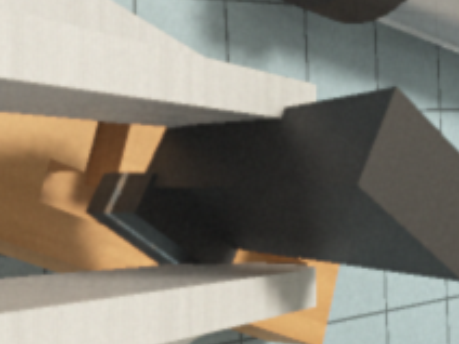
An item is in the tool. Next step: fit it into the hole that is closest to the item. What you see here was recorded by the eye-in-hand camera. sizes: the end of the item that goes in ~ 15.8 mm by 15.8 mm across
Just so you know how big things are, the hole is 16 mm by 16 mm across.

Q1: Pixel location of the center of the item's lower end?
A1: [154, 189]

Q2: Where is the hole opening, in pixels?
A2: [104, 160]

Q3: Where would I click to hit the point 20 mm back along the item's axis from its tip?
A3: [269, 188]

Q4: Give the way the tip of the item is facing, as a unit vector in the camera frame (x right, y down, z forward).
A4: [-0.72, -0.01, 0.69]

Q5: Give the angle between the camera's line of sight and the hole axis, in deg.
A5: 37°

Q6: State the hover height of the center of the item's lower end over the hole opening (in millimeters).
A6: 11.6 mm

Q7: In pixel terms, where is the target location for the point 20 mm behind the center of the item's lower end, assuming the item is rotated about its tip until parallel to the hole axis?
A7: [269, 188]

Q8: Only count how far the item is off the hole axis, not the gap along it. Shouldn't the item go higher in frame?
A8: Yes

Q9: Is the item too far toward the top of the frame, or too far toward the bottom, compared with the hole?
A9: Too far toward the bottom

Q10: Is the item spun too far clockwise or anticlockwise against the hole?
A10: clockwise

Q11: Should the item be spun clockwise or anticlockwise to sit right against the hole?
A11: anticlockwise

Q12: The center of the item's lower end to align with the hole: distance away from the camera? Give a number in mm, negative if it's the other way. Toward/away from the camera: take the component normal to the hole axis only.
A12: 1.3

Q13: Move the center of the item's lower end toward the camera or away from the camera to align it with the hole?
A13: away

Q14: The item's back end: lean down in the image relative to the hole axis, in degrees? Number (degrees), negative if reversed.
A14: 0
